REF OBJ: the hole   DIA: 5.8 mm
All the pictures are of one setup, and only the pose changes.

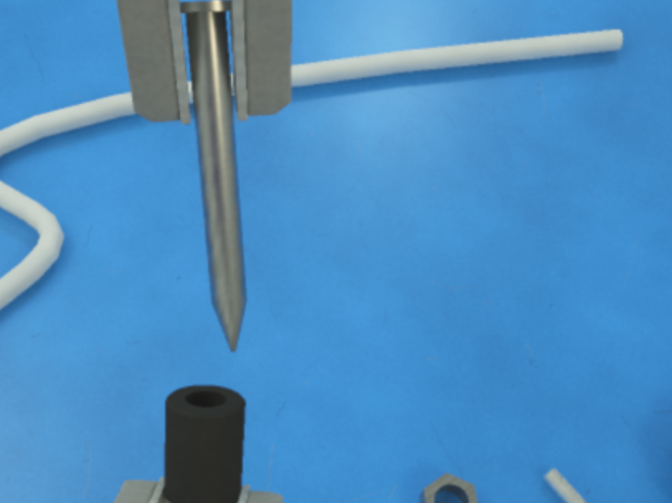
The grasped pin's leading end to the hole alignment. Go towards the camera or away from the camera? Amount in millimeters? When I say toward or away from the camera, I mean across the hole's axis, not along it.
Away, 10.2 mm
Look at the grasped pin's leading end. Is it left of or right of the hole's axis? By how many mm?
Right, 3.4 mm
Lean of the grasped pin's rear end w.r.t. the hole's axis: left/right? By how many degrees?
Left, 7 degrees

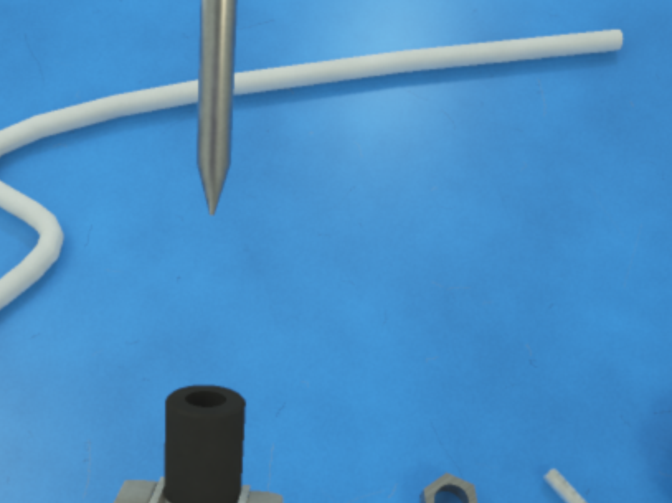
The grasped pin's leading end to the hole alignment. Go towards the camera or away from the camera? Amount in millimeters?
0.0 mm
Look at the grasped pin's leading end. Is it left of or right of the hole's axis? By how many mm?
0.0 mm
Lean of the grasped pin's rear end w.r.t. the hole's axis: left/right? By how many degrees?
0 degrees

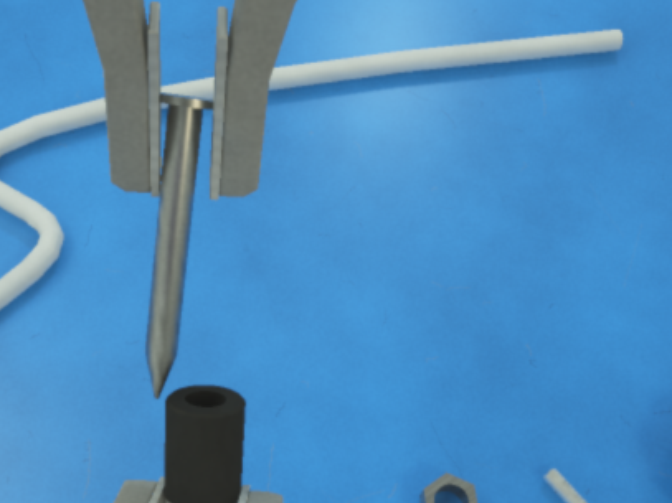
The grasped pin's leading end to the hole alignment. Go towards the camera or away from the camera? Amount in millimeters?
Away, 0.3 mm
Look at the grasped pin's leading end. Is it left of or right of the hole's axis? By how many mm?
Left, 6.8 mm
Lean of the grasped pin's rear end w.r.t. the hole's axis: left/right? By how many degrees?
Right, 5 degrees

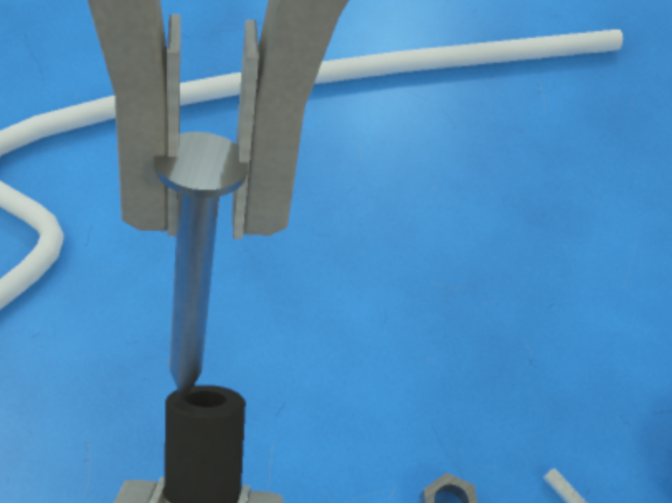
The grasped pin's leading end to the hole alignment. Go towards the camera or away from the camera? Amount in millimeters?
Away, 0.6 mm
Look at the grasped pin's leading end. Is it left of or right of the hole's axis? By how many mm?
Left, 3.1 mm
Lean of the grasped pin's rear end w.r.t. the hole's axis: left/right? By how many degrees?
Right, 2 degrees

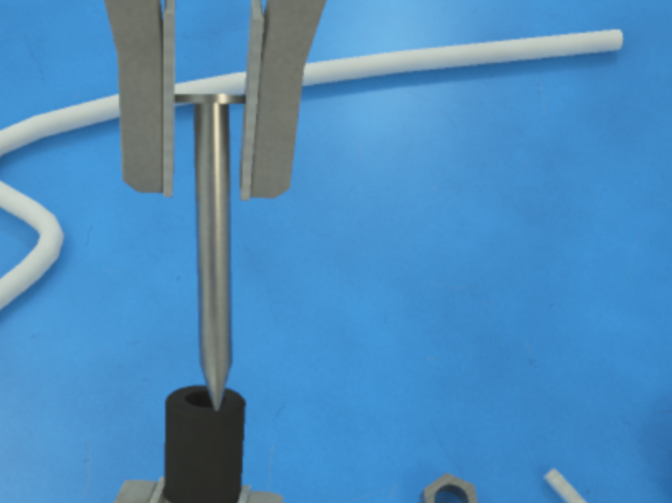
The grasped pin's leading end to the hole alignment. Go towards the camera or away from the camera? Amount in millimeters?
Away, 5.3 mm
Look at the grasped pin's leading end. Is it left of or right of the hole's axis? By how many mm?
Right, 1.5 mm
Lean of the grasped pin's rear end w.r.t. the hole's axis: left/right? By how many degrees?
Left, 3 degrees

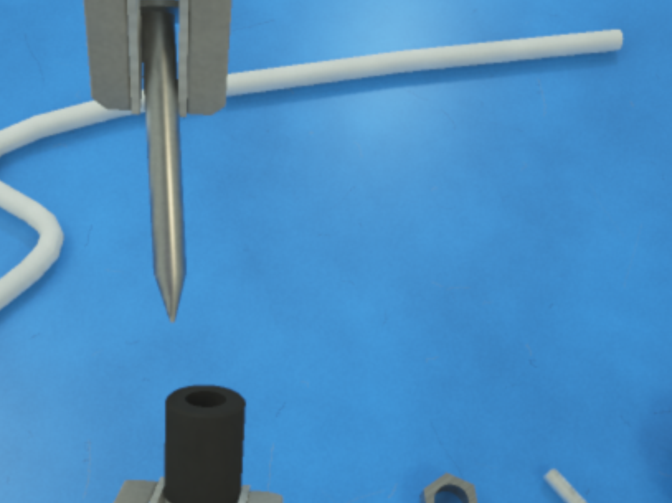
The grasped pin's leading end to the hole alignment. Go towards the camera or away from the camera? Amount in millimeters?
Away, 0.5 mm
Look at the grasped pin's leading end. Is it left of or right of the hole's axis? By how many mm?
Left, 4.8 mm
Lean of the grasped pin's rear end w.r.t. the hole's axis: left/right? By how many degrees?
Left, 4 degrees

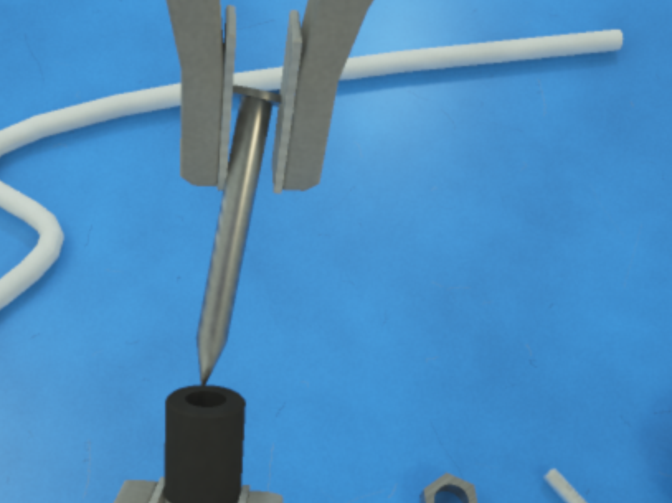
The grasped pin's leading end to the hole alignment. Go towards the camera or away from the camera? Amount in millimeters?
Towards, 1.1 mm
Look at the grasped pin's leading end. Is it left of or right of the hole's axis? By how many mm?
Left, 0.5 mm
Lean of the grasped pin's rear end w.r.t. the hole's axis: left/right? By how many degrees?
Right, 9 degrees

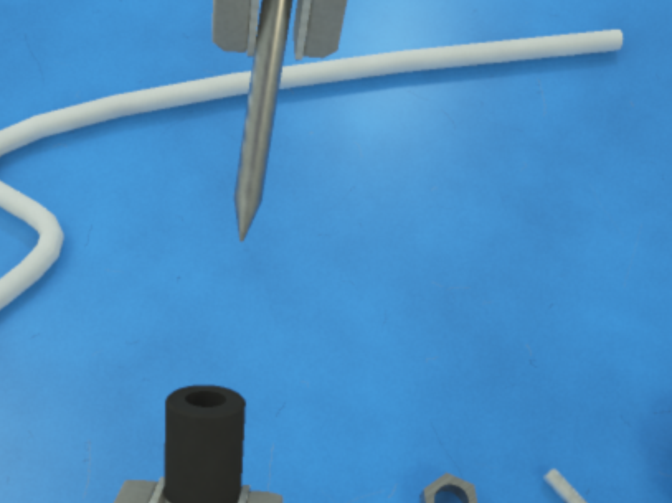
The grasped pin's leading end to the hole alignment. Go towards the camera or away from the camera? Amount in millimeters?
Towards, 20.2 mm
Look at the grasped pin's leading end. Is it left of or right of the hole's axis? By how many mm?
Right, 4.3 mm
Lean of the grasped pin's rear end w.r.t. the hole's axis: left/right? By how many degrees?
Right, 6 degrees
